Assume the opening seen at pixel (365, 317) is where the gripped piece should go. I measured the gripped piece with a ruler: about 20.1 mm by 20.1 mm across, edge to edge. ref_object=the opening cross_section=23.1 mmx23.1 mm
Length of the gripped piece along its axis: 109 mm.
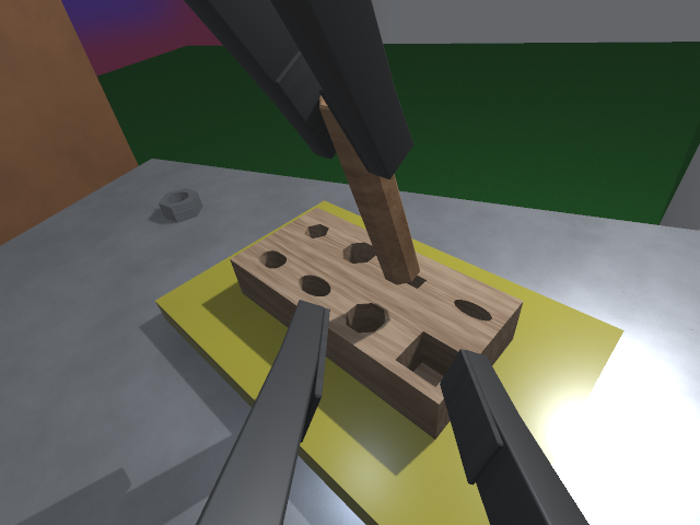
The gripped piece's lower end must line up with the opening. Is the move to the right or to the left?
left
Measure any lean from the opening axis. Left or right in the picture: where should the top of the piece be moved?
Right
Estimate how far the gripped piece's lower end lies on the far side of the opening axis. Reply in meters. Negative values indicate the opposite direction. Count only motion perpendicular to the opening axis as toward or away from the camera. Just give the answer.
0.0124
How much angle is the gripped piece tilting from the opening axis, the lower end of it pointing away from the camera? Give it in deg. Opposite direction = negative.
10
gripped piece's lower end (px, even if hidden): [402, 270]
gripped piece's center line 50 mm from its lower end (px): [381, 207]
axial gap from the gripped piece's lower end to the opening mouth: 0.0245 m
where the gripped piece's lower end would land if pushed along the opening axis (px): [402, 301]
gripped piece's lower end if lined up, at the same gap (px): [362, 287]
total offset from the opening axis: 0.0258 m
